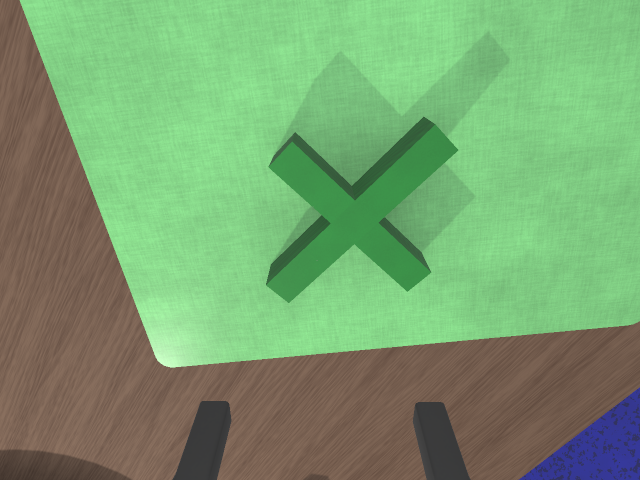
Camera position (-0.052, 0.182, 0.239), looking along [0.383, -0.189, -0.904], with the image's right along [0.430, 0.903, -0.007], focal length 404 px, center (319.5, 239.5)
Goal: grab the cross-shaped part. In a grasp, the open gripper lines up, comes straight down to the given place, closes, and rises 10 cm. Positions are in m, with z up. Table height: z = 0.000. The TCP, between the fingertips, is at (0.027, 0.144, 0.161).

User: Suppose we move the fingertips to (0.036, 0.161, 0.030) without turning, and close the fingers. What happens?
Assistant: The fingers miss it, and close on air.

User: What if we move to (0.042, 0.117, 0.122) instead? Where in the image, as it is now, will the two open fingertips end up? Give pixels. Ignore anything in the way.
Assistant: (211, 374) and (339, 374)

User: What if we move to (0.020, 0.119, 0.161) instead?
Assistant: (139, 422) and (317, 423)

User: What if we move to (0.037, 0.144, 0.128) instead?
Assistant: (265, 355) and (404, 355)

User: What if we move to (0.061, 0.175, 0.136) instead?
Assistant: (374, 389) and (518, 389)
